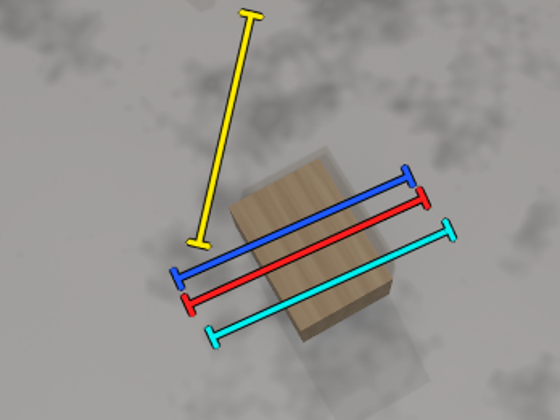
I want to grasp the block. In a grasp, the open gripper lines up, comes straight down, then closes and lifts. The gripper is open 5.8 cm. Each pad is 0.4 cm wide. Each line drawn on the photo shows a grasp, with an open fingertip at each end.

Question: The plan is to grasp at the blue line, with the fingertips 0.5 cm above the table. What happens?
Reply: It's held firmly, and lifts cleanly.
